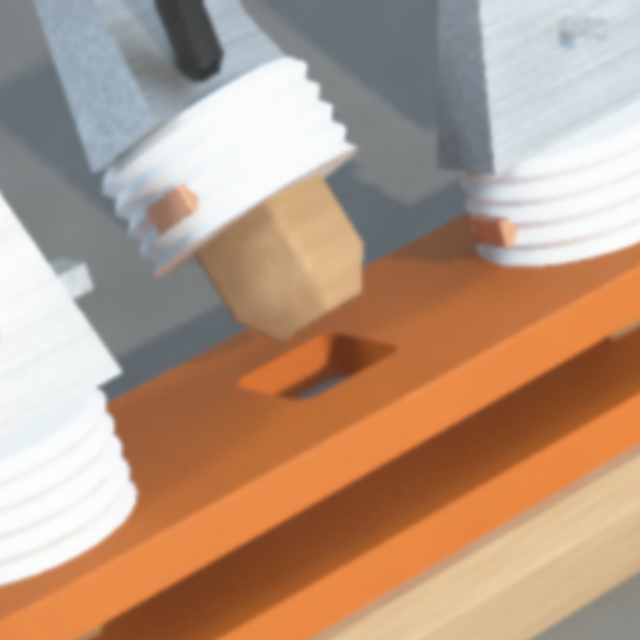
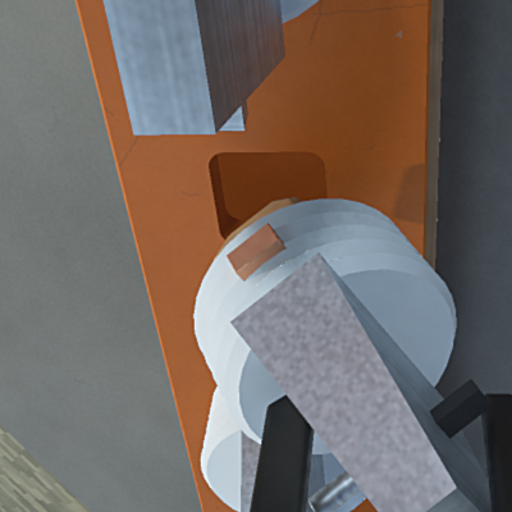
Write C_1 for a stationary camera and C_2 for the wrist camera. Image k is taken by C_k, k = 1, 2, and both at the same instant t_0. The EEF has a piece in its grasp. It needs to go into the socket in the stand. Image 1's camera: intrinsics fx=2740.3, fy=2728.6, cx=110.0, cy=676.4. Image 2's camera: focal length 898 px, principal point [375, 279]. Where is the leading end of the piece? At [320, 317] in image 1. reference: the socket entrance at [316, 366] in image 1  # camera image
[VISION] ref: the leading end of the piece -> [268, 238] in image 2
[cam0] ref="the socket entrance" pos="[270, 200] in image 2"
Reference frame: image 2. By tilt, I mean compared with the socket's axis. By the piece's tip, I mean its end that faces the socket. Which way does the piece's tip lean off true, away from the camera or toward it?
Away
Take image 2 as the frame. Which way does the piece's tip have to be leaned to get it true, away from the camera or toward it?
Toward
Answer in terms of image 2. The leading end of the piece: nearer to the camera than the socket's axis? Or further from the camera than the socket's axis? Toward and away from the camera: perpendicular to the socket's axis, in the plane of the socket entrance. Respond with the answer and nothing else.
further
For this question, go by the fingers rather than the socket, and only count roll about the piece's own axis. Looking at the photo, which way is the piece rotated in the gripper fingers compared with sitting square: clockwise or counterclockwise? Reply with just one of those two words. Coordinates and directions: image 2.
counterclockwise
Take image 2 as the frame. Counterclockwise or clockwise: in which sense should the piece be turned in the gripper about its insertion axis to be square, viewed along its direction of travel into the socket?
Clockwise
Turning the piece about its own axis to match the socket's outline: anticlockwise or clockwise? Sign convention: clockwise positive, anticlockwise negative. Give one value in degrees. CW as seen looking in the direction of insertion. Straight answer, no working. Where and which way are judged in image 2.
28.0
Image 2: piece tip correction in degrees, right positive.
24.5
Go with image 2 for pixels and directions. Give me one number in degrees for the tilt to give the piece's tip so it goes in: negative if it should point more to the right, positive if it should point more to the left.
-24.5°
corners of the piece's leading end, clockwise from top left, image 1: [277, 344], [329, 310], [363, 290], [312, 324]
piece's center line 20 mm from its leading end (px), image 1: [231, 173]
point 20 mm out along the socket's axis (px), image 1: [270, 210]
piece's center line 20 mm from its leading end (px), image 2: [325, 327]
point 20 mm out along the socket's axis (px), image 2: [253, 299]
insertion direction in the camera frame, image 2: [0.02, -0.66, 0.75]
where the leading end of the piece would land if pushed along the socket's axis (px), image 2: [272, 214]
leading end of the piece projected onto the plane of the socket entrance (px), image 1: [332, 357]
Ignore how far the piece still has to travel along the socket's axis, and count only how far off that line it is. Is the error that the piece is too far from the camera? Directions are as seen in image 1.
Yes
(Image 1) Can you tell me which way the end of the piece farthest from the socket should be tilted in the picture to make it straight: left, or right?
Right
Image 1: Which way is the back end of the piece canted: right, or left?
It's canted left.
